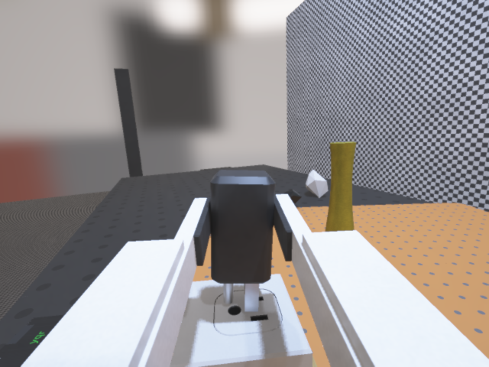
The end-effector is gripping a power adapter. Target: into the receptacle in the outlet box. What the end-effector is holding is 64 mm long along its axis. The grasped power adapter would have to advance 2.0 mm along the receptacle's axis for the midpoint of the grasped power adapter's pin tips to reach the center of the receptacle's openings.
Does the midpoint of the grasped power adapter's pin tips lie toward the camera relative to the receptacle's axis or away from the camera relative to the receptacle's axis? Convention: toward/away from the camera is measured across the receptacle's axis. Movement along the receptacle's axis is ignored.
away
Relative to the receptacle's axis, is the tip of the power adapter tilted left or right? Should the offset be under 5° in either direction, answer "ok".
ok
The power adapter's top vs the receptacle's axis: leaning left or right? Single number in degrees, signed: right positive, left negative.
4
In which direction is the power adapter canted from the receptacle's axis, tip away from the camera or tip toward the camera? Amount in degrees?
0°
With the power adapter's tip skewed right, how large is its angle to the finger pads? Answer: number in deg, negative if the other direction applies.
-4
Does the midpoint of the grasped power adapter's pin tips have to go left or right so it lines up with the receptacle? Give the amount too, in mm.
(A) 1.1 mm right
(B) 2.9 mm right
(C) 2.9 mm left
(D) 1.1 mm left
B
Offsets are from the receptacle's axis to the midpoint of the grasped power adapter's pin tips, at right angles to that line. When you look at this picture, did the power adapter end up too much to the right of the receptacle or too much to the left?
left
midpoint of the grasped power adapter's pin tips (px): (240, 301)
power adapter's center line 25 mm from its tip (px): (241, 254)
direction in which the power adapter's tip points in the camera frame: [-0.02, 0.98, 0.19]
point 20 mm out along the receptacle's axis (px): (244, 271)
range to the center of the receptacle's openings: 12.8 cm
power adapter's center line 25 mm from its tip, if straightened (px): (237, 254)
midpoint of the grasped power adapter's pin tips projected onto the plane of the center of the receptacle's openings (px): (240, 305)
